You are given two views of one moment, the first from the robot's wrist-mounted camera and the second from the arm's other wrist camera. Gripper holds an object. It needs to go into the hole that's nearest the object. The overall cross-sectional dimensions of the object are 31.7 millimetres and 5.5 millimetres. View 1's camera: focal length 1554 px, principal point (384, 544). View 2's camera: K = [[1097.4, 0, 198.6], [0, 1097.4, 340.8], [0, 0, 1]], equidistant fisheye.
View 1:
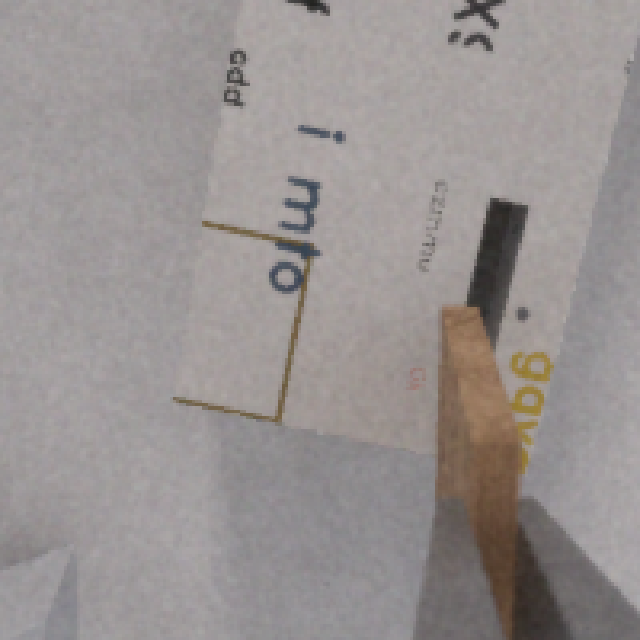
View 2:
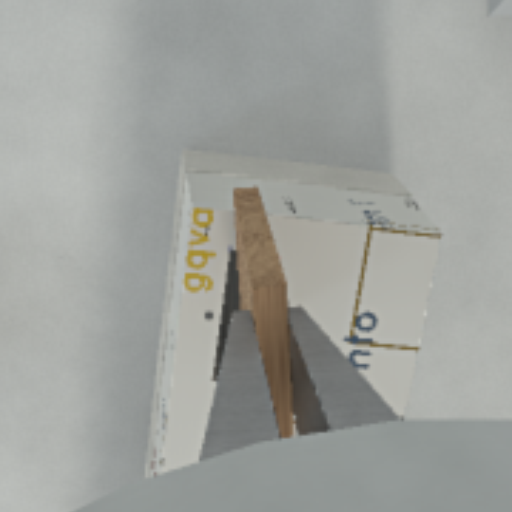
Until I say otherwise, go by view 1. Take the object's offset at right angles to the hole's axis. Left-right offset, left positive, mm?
4.4 mm

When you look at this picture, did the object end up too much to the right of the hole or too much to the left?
left

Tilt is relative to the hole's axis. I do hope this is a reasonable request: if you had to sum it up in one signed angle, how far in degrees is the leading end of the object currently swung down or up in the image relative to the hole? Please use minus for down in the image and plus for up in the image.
+2°

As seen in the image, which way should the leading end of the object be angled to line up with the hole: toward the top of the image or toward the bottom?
bottom

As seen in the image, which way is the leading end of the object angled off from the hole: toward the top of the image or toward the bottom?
top

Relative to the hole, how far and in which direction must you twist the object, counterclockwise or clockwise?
Twist it 11° clockwise.

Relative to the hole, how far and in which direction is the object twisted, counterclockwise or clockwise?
It's twisted 11° counterclockwise.

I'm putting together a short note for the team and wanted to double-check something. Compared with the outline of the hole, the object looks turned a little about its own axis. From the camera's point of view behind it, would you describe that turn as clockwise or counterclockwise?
Counterclockwise

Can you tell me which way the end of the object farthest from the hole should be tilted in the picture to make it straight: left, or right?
Left

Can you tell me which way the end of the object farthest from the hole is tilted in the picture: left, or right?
Right

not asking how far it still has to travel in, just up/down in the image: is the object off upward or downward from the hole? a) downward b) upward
a

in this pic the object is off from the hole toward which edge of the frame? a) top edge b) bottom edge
b

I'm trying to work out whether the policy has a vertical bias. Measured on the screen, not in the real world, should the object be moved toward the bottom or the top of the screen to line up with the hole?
Top
